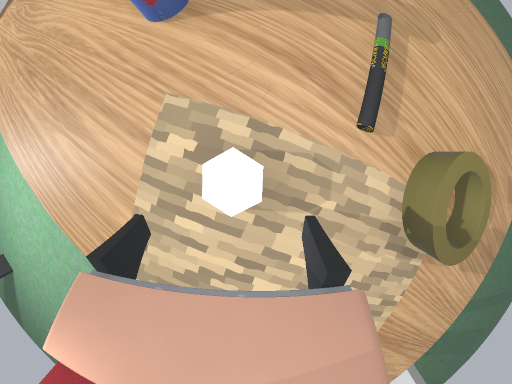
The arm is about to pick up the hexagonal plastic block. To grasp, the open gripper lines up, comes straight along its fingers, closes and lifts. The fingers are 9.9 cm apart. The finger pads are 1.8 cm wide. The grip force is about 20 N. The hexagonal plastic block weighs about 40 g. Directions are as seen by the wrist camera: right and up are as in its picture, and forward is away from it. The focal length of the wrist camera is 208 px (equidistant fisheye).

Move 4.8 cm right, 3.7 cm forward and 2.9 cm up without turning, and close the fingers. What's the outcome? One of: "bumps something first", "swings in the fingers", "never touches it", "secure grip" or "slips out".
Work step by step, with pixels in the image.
Open fingertips: [226, 182] and [349, 181]
Their height above the table: 1.4 cm
Way in: a finger hits the hexagonal plastic block at [223, 205].
Answer: bumps something first

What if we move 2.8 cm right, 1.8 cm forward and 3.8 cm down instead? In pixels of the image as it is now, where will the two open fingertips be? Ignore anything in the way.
[196, 272] and [332, 271]

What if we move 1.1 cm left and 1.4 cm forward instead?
[143, 220] and [281, 223]

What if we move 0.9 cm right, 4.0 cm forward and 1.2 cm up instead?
[180, 202] and [303, 202]

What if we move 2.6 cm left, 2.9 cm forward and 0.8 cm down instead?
[137, 227] and [258, 231]

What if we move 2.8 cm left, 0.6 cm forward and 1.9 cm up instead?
[118, 194] and [255, 194]

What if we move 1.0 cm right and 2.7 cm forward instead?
[175, 219] and [308, 219]

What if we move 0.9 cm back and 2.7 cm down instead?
[144, 267] and [304, 274]
